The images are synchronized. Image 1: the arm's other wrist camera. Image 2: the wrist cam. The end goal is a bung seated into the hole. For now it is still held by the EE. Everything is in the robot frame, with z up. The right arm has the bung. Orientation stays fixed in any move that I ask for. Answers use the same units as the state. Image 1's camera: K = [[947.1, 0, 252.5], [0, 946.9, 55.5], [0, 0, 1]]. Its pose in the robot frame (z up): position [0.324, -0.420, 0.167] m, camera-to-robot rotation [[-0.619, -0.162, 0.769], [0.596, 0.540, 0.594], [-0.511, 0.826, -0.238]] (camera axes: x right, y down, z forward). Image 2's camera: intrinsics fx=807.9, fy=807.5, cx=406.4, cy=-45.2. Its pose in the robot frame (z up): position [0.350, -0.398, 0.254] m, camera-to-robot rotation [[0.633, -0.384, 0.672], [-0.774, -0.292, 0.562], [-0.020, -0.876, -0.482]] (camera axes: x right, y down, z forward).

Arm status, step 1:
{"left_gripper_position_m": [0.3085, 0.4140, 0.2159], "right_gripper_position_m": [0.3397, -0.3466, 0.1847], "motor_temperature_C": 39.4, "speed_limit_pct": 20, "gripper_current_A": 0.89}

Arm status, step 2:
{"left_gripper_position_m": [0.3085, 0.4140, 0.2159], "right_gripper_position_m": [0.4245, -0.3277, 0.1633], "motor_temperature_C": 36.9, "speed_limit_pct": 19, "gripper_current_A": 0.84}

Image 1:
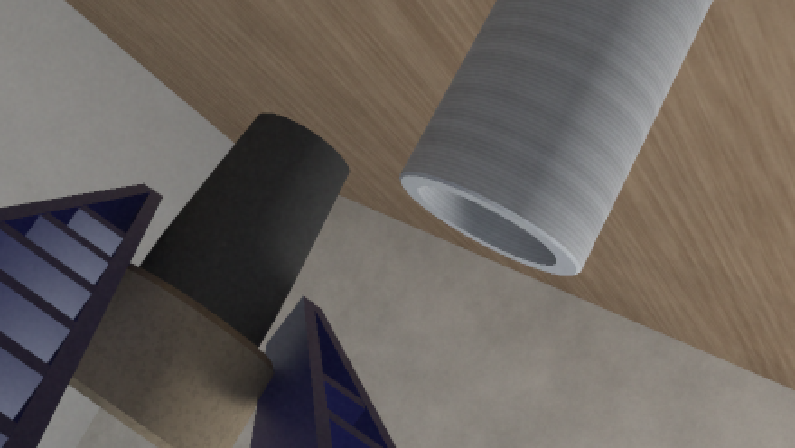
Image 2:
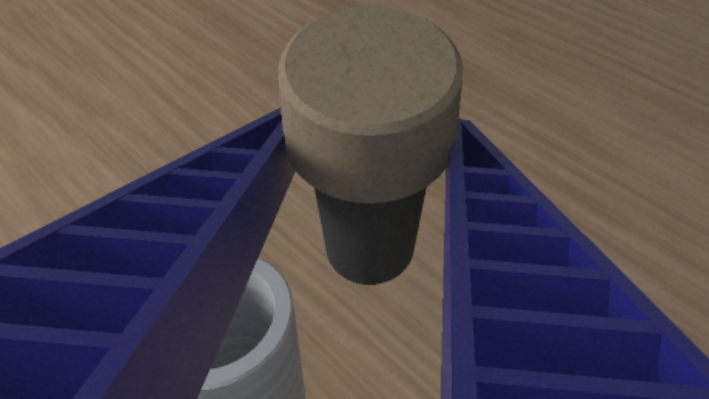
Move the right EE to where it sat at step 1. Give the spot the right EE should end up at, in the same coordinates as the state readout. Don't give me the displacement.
[0.3397, -0.3466, 0.1847]
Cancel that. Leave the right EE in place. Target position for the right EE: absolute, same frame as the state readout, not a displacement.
[0.4245, -0.3277, 0.1633]
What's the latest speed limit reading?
19%
